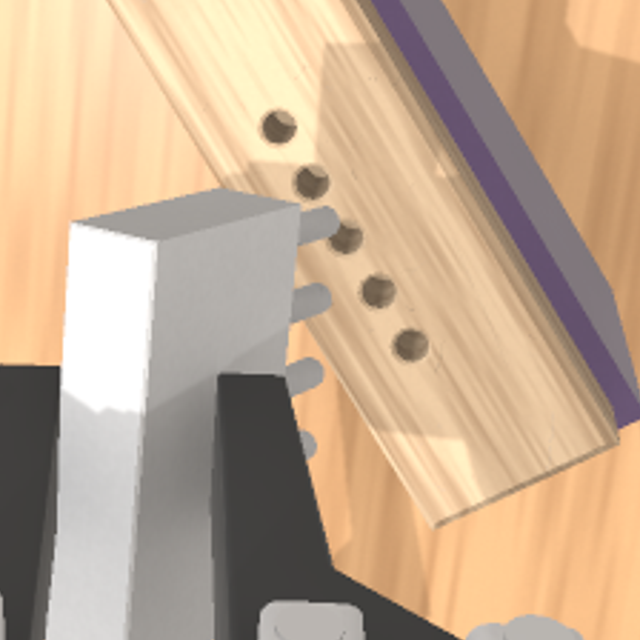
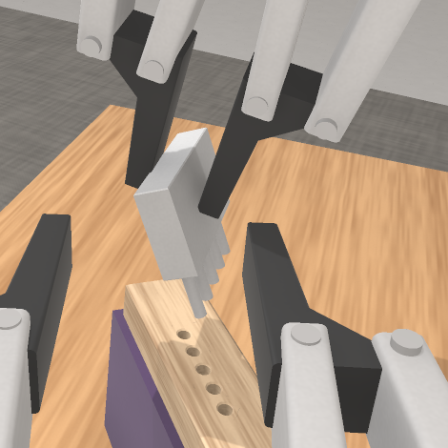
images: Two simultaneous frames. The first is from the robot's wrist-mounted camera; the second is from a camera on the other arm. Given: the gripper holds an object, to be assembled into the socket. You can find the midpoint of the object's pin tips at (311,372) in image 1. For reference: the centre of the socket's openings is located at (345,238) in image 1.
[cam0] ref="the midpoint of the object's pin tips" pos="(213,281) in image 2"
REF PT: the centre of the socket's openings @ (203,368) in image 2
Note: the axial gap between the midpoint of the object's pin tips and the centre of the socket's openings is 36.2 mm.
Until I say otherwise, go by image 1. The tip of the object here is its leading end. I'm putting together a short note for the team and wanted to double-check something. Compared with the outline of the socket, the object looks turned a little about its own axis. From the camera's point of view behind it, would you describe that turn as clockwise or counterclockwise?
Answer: Clockwise

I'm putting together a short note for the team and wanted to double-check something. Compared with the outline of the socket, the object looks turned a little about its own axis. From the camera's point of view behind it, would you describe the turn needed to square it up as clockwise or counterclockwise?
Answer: Counterclockwise

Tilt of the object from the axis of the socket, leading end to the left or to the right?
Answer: Right

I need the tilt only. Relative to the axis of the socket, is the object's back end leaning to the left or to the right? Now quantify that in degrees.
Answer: 24 degrees left

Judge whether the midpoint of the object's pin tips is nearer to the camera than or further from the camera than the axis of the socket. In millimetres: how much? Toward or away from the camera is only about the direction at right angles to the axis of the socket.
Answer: 4.9 mm further
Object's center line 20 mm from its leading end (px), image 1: (205,417)
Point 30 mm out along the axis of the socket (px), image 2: (216,289)
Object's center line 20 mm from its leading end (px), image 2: (192,216)
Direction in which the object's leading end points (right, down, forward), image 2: [0.32, 0.90, 0.30]
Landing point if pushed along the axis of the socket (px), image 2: (198,379)
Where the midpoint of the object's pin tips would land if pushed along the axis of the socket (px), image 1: (339,276)
